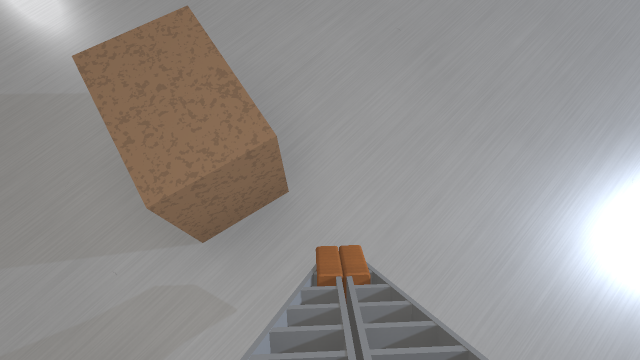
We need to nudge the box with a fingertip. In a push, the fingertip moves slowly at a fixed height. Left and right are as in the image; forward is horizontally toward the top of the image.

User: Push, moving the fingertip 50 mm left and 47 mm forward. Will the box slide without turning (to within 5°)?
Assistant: Yes.

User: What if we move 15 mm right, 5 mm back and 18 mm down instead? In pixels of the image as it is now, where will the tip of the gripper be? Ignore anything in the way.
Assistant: (370, 281)
